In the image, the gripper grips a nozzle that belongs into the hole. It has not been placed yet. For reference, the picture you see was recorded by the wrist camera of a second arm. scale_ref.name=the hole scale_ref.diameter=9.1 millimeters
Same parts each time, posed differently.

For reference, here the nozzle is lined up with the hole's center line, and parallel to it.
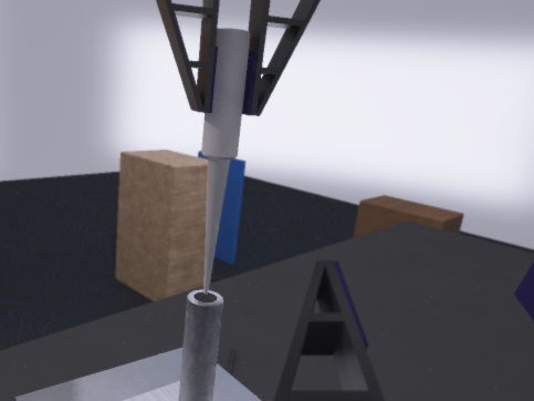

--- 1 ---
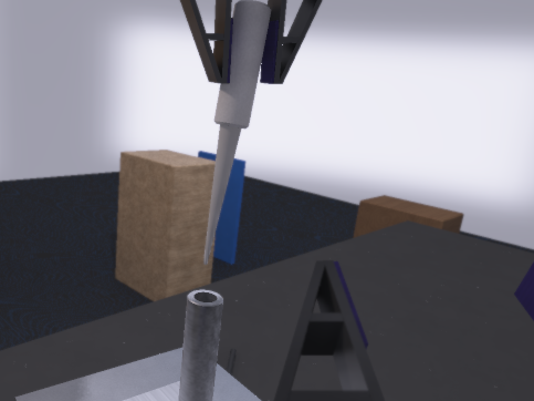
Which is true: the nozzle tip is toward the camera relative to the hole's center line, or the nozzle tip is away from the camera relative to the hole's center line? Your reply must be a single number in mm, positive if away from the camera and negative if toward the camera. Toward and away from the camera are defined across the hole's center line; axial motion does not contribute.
+3.3
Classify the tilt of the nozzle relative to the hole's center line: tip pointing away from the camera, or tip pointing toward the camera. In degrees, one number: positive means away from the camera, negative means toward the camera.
-5
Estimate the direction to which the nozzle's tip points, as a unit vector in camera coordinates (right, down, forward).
[-0.17, 0.97, 0.19]
